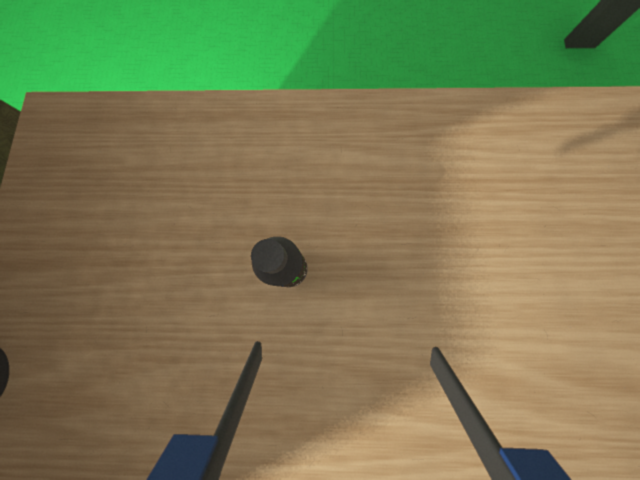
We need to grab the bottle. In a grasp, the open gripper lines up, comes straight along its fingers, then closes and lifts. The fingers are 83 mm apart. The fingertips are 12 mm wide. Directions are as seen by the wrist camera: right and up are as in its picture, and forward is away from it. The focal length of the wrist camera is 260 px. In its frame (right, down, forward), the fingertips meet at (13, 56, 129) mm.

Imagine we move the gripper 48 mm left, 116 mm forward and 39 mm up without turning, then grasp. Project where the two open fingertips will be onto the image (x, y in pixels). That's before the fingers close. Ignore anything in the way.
(238, 256) and (326, 258)

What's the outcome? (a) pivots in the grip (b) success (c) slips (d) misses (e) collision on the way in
b

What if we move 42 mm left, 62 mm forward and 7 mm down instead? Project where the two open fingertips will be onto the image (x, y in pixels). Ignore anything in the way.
(224, 324) and (336, 327)

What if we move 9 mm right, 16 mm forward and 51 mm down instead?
(285, 429) and (434, 435)

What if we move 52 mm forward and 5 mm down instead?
(278, 326) and (398, 329)
